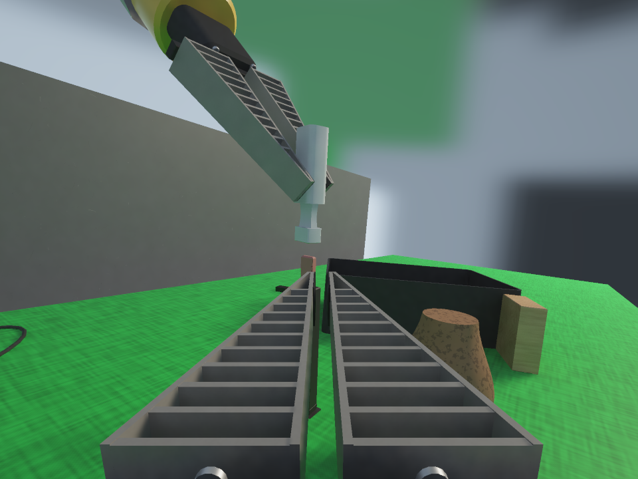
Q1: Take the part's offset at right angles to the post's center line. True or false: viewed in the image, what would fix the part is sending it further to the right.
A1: True
